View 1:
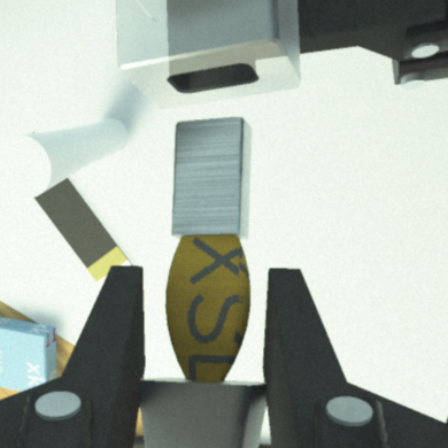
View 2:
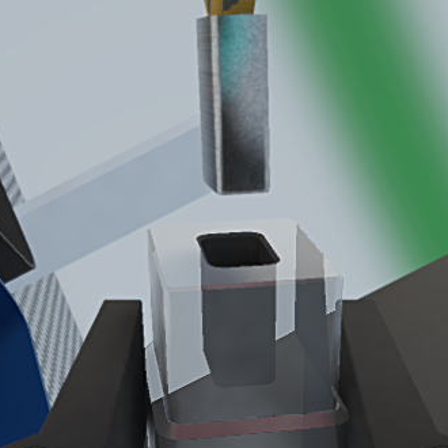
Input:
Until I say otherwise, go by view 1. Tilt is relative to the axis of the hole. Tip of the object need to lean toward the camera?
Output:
No

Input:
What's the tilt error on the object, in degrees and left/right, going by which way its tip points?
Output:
4° right

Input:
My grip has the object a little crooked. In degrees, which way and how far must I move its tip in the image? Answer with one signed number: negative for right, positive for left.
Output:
4°

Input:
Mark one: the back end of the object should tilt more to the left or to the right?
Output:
right
